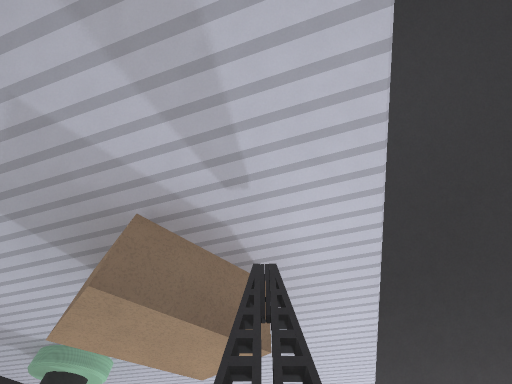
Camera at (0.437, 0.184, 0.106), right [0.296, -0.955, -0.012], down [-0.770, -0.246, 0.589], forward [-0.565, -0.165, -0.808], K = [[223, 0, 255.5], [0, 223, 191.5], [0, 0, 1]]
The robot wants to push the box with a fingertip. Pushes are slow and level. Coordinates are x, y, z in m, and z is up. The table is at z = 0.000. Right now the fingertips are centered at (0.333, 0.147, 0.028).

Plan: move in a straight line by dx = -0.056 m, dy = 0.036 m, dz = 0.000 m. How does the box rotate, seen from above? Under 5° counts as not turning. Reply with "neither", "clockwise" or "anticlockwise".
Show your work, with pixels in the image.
The push goes from (264, 267) to (188, 304).
In the image, it goes mostly left.
The center of mass is at (173, 307). Projected to the push's height, it's at (172, 312).
The push's line passes through the center of mass.
Pushing left, through the center of mass, slides it with almost no turn.
Answer: neither
